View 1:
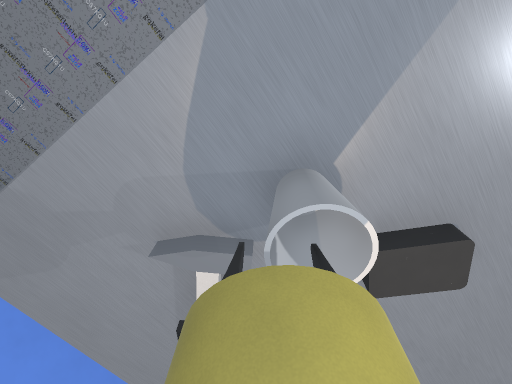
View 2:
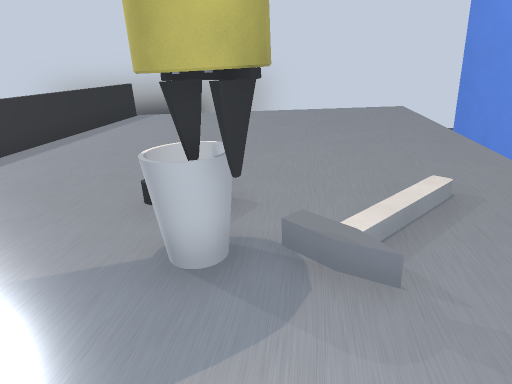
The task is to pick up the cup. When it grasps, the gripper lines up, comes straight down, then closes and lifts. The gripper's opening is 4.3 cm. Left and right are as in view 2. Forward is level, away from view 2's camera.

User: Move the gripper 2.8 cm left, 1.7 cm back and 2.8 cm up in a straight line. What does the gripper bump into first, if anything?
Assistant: Nothing
